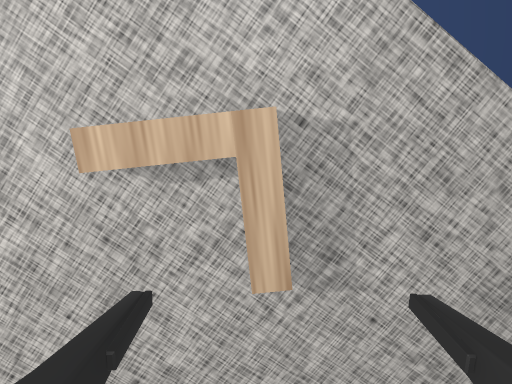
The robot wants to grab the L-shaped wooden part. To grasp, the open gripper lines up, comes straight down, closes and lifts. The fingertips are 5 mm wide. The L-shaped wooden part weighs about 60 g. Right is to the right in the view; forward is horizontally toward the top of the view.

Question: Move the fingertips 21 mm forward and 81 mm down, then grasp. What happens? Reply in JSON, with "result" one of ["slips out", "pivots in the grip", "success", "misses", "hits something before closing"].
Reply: {"result": "success"}

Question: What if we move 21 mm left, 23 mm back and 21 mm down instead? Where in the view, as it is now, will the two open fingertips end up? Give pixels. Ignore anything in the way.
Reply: (120, 322) and (325, 324)

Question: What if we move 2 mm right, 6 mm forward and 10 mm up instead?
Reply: (147, 294) and (432, 297)
